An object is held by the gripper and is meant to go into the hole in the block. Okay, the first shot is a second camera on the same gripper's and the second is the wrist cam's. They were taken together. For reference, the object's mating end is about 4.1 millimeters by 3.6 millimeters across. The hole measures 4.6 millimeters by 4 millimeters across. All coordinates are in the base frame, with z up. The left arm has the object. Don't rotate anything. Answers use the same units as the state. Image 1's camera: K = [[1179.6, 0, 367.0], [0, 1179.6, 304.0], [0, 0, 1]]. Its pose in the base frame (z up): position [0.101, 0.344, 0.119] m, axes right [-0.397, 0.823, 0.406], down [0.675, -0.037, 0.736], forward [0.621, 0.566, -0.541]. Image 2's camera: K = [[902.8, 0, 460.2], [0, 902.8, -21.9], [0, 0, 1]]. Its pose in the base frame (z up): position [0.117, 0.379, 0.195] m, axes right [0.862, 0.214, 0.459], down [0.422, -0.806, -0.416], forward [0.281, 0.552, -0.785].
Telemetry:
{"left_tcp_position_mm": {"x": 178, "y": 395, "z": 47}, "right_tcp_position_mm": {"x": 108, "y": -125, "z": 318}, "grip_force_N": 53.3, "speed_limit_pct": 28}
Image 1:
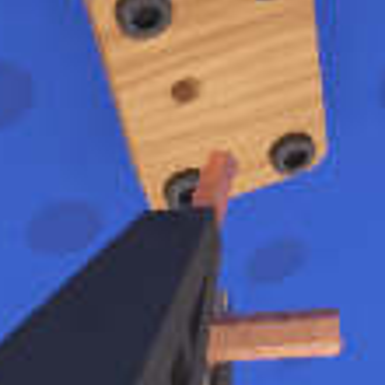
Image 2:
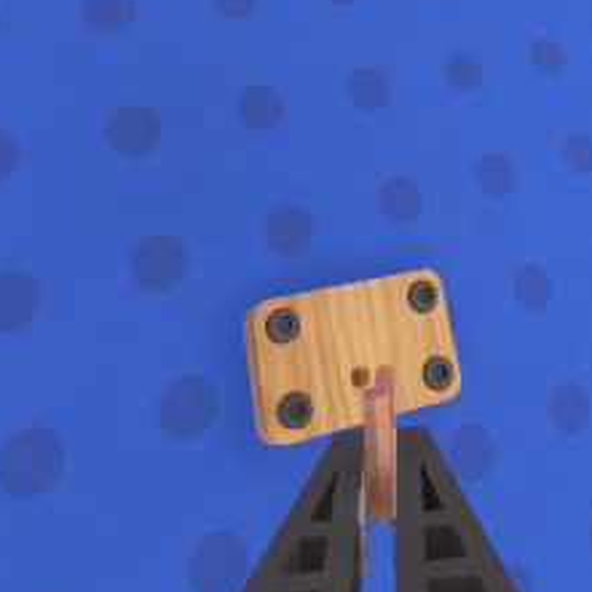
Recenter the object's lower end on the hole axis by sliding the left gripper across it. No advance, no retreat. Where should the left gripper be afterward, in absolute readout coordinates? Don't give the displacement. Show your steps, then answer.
Now at {"x": 178, "y": 395, "z": 47}
Move by {"x": 1, "y": 1, "z": 0}
x: 178 + 1 = 179
y: 395 + 1 = 396
z: 47 + 0 = 47
Answer: {"x": 179, "y": 396, "z": 47}
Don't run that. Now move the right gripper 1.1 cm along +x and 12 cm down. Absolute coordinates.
{"x": 119, "y": -125, "z": 198}
